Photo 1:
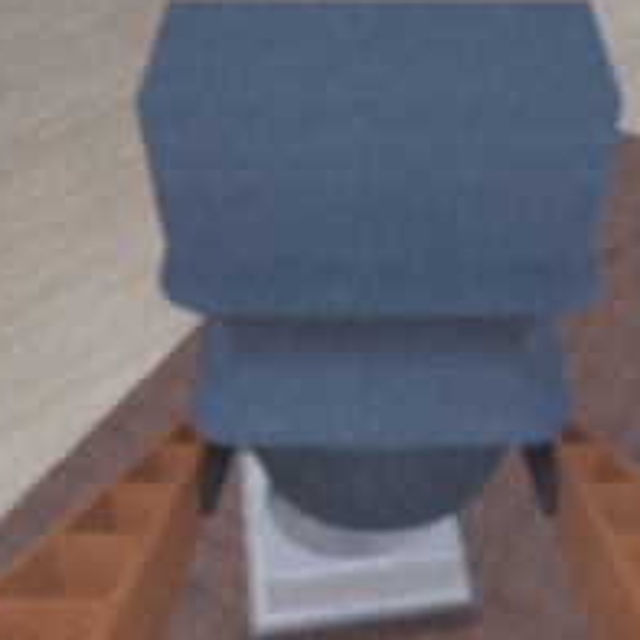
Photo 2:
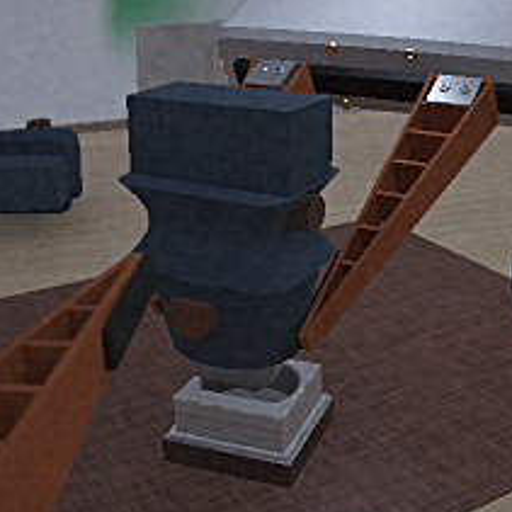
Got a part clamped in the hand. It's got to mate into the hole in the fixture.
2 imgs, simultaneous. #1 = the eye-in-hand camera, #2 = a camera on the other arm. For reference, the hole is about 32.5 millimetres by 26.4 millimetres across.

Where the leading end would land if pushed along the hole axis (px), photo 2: (236, 374)
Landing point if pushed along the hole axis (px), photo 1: (378, 490)
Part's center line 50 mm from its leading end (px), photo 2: (231, 231)
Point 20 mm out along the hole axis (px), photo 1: (347, 418)
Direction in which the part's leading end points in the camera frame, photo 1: [0.00, 0.68, 0.73]
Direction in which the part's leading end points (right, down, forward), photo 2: [-0.01, 0.94, 0.35]
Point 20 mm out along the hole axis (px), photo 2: (247, 325)
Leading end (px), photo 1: (378, 490)
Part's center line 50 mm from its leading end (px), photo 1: (378, 301)
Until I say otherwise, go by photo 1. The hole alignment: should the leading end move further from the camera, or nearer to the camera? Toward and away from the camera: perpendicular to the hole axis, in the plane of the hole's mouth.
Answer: Further
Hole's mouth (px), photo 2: (249, 380)
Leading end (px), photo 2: (236, 373)
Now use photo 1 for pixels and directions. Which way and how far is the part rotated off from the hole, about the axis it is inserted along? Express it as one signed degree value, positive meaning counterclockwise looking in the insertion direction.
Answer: -9°
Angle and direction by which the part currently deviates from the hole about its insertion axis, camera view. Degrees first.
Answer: 9° clockwise
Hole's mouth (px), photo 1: (349, 484)
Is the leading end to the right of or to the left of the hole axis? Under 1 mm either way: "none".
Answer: Right
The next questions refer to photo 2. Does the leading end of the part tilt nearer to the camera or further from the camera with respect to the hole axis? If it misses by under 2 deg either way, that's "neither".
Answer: neither
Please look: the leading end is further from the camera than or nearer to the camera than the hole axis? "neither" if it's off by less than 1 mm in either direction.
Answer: Further
